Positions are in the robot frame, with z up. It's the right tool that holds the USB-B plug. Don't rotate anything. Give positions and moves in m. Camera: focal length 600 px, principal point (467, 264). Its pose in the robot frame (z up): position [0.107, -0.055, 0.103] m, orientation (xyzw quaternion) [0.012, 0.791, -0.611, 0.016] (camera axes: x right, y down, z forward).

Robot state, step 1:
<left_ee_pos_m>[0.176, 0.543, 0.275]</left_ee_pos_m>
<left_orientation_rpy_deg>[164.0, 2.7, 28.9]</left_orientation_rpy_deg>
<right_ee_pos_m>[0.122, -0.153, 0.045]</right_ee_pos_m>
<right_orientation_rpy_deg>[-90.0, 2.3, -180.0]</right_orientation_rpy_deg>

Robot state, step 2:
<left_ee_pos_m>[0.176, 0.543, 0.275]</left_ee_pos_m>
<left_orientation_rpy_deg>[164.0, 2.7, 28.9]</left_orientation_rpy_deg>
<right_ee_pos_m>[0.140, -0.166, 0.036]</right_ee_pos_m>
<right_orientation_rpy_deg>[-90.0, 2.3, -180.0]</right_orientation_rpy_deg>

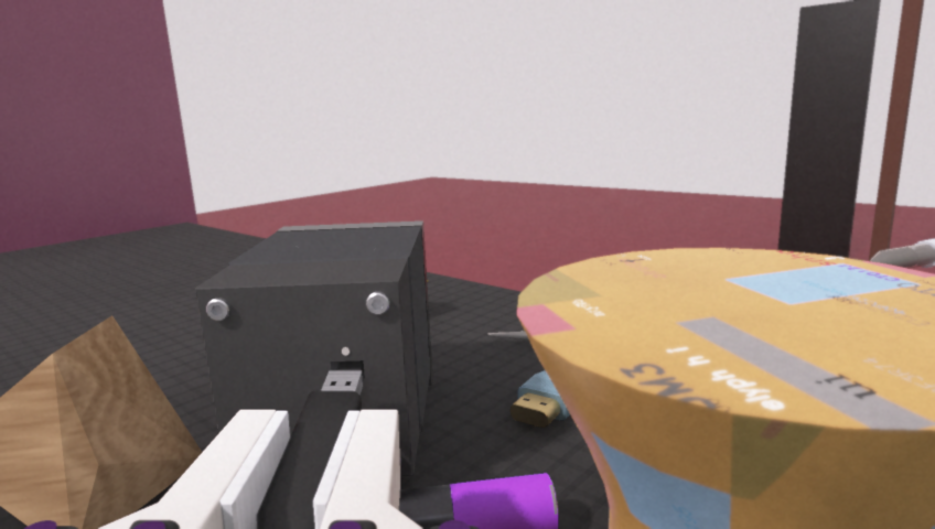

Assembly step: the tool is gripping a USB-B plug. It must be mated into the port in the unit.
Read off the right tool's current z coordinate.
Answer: 0.036 m
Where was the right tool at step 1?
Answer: [0.122, -0.153, 0.045]
